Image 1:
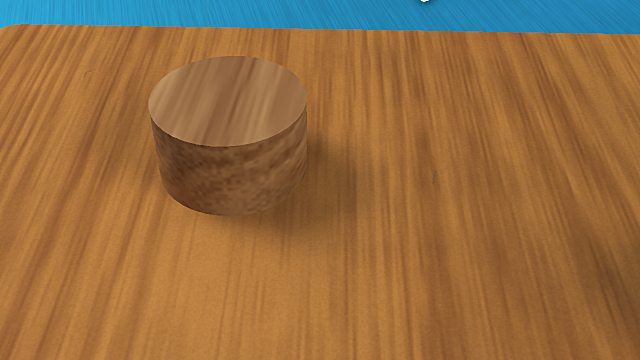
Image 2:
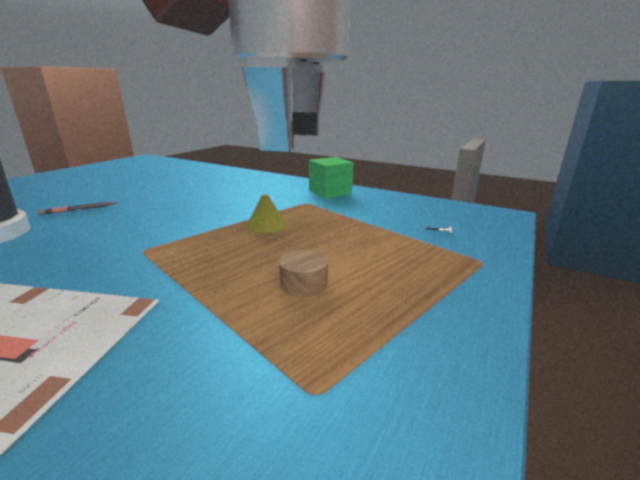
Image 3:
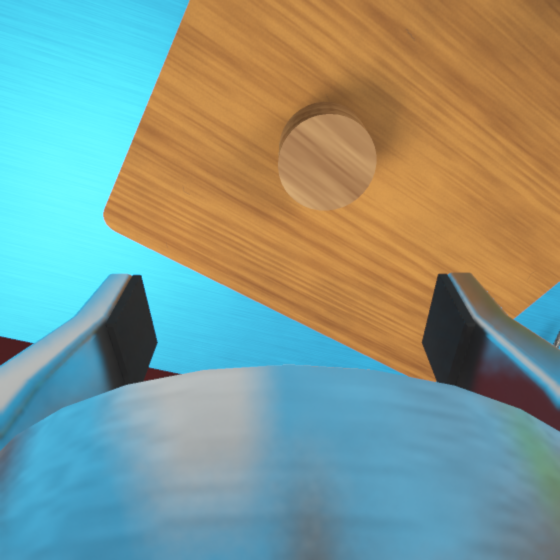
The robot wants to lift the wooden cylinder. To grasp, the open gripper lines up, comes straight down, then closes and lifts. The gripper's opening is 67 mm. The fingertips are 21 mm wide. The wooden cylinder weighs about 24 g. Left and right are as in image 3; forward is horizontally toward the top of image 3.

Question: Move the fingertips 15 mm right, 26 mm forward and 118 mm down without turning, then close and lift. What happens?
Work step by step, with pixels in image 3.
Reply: Open fingertips: [247, 98] and [399, 96]
Their height above the table: 16 mm
Way in: clear.
The fingers overlap it by 9 mm from their tips.
They only catch its edge, so the first finger pushes it aside.
Answer: A finger catches its edge, and pushes it aside.
